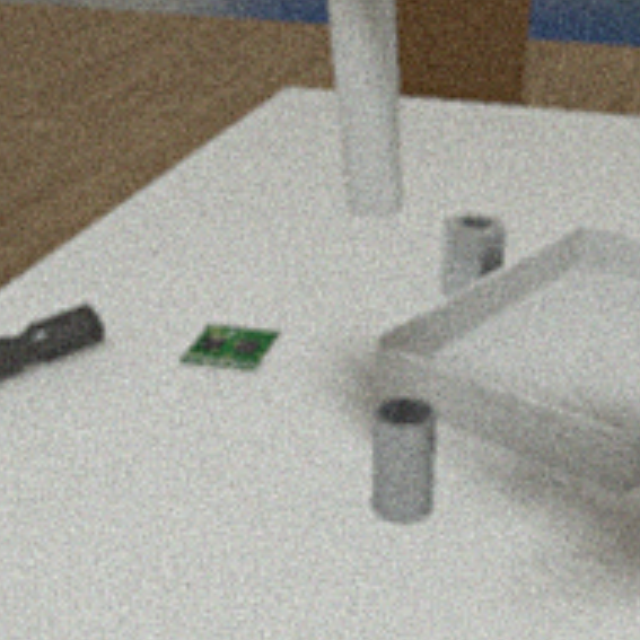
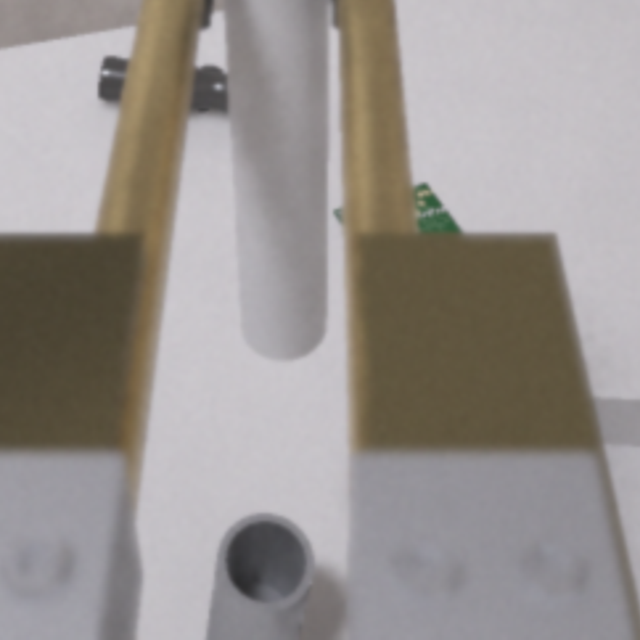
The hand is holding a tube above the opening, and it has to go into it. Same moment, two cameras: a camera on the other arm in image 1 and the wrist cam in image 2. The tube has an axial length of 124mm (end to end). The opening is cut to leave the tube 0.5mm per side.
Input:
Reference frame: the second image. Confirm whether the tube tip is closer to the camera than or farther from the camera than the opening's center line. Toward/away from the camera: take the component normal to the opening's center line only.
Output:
farther

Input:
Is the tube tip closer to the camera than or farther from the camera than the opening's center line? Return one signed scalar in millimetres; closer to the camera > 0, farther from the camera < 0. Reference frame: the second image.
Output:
-8.5

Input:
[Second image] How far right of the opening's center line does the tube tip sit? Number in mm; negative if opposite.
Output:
-4.2

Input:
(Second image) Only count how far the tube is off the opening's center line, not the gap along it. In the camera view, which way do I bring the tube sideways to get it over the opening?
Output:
To the right

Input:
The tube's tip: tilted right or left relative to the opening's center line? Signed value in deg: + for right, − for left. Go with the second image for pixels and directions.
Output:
7

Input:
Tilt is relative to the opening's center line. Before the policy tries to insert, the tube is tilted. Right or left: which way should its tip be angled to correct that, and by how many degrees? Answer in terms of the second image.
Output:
Left, 7 degrees
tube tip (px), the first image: (375, 206)
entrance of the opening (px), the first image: (405, 411)
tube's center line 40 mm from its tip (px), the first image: (364, 44)
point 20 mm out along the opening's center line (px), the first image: (406, 349)
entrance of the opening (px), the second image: (265, 560)
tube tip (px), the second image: (284, 324)
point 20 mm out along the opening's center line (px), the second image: (276, 503)
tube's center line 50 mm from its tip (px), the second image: (279, 105)
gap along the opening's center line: 59.3 mm
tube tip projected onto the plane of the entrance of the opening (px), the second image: (252, 514)
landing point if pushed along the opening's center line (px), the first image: (374, 405)
